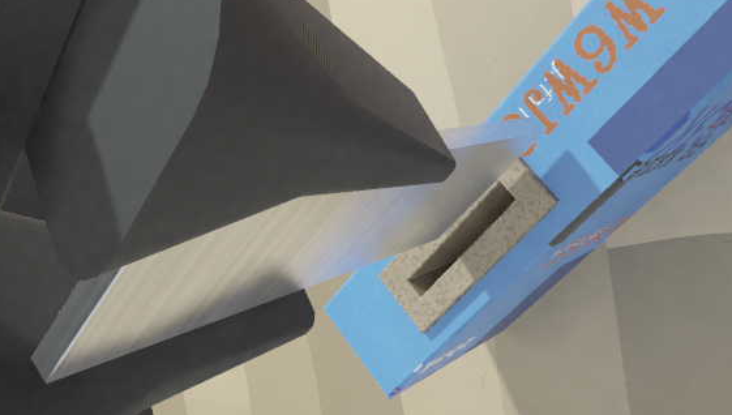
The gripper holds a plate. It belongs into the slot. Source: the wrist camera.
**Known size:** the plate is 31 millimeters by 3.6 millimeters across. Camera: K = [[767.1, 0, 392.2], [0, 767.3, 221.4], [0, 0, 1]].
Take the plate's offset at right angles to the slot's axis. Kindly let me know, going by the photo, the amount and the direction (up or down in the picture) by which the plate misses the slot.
Up, 10.0 mm
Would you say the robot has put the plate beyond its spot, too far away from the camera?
No
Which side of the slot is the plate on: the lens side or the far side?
the lens side
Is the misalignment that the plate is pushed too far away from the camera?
No
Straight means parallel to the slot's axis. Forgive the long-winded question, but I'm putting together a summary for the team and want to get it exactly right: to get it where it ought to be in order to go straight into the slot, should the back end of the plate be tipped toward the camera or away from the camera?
Away
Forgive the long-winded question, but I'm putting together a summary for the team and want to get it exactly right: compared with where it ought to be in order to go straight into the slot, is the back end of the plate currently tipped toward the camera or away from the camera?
Toward
